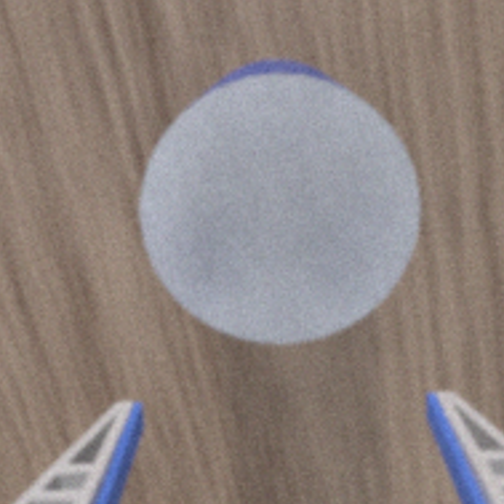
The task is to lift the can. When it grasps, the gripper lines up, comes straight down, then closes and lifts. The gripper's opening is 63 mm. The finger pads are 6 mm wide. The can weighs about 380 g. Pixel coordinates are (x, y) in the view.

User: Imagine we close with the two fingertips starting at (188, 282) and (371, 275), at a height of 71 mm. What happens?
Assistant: It slips out as the fingers close.
